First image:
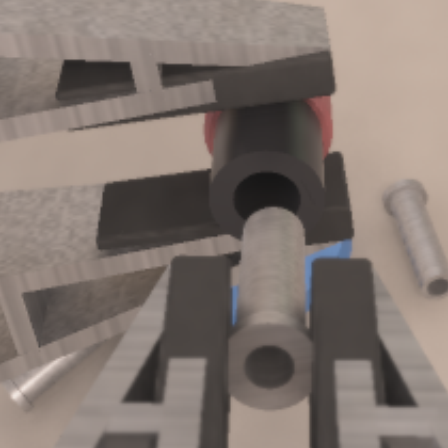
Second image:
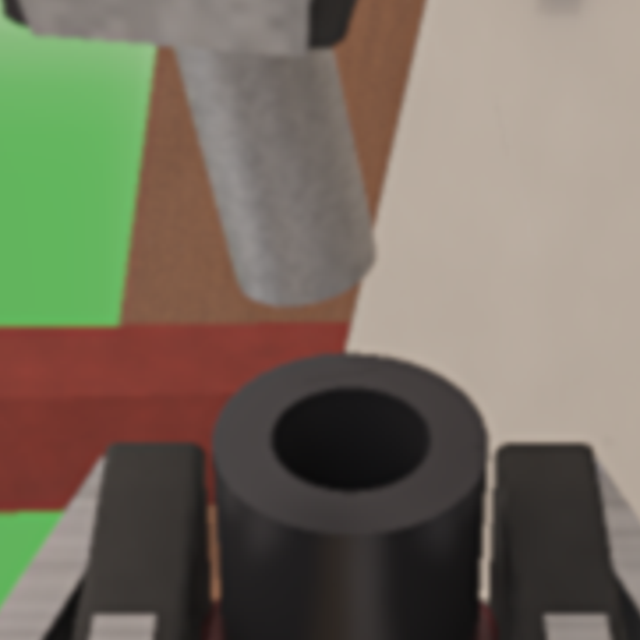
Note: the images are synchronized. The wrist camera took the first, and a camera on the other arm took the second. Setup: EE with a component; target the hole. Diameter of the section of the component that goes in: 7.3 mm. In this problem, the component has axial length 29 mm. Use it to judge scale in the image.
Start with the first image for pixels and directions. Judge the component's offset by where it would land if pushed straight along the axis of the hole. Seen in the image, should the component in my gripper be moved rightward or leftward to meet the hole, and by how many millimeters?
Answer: Leftward, 0.9 mm
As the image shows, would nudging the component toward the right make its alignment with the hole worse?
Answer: Yes
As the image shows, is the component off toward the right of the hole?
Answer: Yes
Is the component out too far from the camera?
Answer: No
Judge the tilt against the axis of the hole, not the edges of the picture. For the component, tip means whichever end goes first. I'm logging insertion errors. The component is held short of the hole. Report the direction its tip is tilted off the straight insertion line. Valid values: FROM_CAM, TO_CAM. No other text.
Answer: FROM_CAM
